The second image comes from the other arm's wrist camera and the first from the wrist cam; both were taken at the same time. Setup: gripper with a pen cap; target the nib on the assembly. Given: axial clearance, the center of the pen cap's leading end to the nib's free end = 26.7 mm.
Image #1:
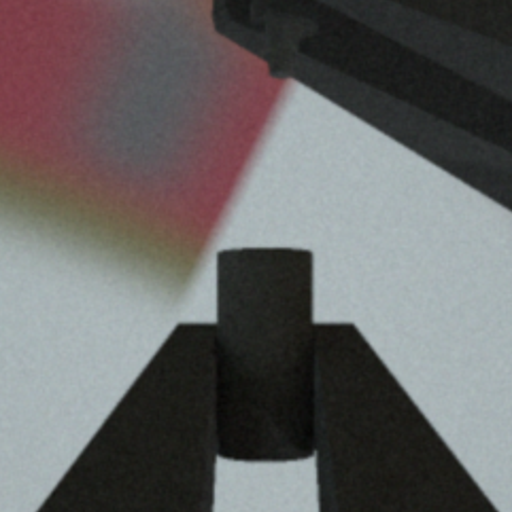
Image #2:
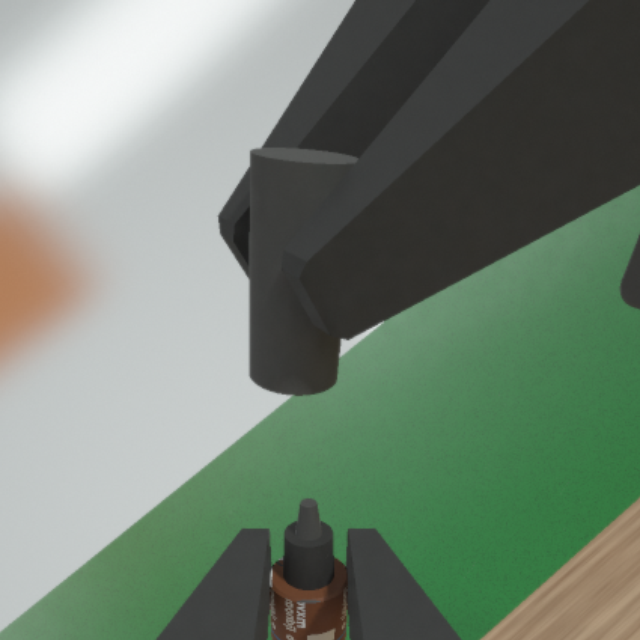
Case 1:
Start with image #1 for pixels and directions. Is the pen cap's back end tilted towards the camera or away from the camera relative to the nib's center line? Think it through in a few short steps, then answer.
Leading end at x=264, y=252
30 mm back along its center line: x=265, y=443
If it were straight, that would be at x=247, y=442
The difference has a component of 0.8 px towards the camera
At about 1.04 px/mm, that's 0.8 / 1.04 = 0.8 mm
Its back end leans asin(0.8 / 30) = 2° that way, so its leading end points away from the camera
Answer: towards
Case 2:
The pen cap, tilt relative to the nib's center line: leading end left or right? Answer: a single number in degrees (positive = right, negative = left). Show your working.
Leading end at x=264, y=252
30 mm back along its center line: x=265, y=443
If it were straight, that would be at x=247, y=442
The difference has a component of 18.0 px right
At about 6.39 px/mm, that's 18.0 / 6.39 = 2.8 mm
Its back end leans asin(2.8 / 30) = 5° that way, so its leading end points left
Answer: -5
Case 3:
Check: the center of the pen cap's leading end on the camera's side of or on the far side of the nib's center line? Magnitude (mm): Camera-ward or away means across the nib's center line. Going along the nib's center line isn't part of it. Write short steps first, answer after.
Image #1: leading end at x=264, y=252, nib at x=280, y=75
Image #2: leading end at x=293, y=376, nib at x=308, y=502
Let g be the gap along the axis, d the offset away from image #1's camera, and s the offset to the right in image #1
s ≈ 0.1 mm
In image #1 it looks 26.5 mm out along the axis: 0.96 g + 0.29 d = 26.5
In image #2 it looks -2.7 mm across the axis (right is positive): -0.86 d + 0.51 s = -2.7
Solving: g = 26.6 mm, d = 3.2 mm
Answer: far side, 3.2 mm
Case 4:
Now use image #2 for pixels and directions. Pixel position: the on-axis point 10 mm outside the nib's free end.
x=308, y=458
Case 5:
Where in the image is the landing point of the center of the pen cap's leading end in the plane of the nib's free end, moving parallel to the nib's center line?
x=295, y=507
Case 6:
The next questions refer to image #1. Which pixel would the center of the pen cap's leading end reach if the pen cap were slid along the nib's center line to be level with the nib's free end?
x=280, y=81
